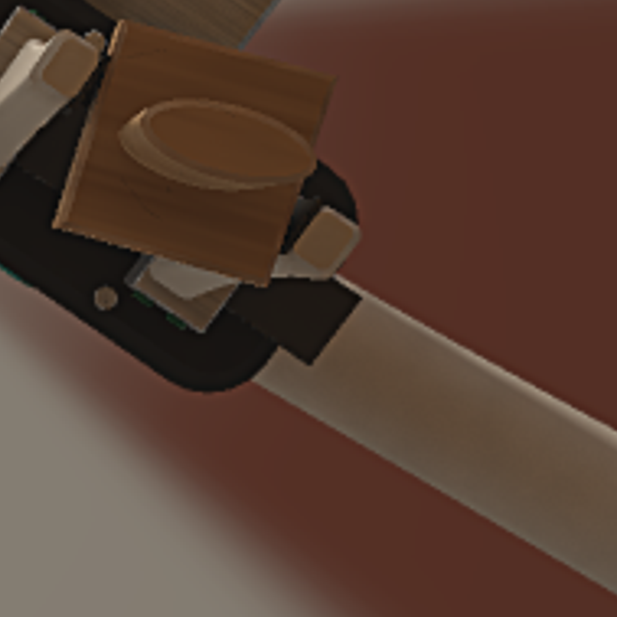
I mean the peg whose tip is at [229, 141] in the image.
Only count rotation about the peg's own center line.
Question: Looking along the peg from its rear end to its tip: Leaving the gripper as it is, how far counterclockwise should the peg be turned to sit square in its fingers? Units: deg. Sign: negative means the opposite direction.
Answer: 18

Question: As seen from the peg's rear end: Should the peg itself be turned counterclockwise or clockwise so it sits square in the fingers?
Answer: Counterclockwise

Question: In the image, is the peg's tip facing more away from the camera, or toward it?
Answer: Toward

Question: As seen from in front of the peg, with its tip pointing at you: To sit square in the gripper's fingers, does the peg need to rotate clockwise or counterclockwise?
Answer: Clockwise

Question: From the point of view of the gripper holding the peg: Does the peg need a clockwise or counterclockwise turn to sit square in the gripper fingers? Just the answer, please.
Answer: Counterclockwise
